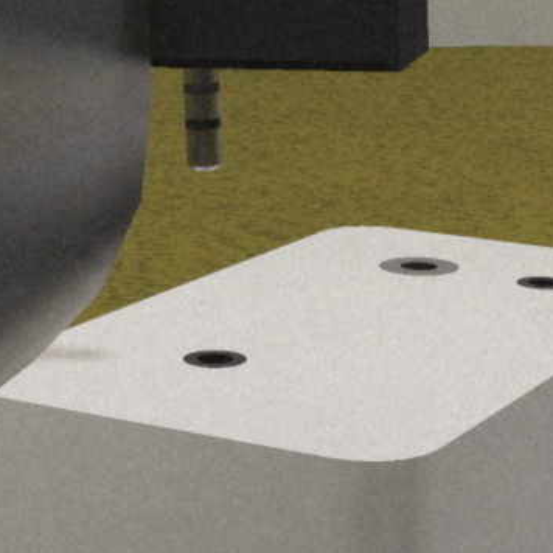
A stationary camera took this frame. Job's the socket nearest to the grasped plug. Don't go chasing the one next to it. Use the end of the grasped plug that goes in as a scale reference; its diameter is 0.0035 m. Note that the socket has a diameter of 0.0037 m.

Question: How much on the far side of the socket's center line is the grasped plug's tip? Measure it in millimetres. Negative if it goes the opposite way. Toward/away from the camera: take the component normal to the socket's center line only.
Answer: -0.9
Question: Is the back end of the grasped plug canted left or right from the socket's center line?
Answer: Left
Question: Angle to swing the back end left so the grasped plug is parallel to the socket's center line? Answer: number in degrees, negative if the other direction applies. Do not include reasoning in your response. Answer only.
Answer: -3
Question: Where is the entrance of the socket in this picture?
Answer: x=214, y=359
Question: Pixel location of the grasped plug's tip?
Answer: x=205, y=168
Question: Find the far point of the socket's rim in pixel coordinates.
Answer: x=214, y=354
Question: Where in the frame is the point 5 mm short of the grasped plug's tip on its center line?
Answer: x=202, y=118
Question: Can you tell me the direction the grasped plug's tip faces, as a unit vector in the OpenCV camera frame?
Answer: [0.04, 0.99, 0.14]
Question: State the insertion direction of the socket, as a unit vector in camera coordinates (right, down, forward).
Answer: [-0.01, 1.00, 0.09]
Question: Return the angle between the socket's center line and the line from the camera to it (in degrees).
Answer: 75 degrees
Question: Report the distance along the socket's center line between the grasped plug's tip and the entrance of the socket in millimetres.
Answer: 19.4 mm
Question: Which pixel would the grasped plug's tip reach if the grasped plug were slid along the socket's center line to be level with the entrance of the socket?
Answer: x=202, y=361
